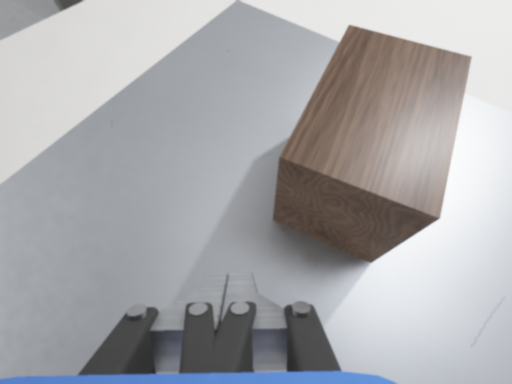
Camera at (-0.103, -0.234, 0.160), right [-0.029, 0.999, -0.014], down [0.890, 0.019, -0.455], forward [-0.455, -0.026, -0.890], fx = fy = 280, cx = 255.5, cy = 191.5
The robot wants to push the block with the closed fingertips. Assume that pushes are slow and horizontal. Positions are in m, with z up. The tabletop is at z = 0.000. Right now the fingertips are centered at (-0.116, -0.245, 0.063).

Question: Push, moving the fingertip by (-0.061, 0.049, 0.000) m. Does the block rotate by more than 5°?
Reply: No

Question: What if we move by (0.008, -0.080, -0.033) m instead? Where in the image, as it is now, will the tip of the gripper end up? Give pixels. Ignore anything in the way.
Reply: (50, 315)

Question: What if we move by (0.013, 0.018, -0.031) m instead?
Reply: (277, 335)

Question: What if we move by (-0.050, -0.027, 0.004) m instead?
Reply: (169, 156)

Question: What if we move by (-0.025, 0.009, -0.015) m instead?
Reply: (259, 232)

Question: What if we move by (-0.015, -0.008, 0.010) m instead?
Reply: (204, 236)

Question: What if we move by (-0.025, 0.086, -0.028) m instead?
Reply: (428, 245)
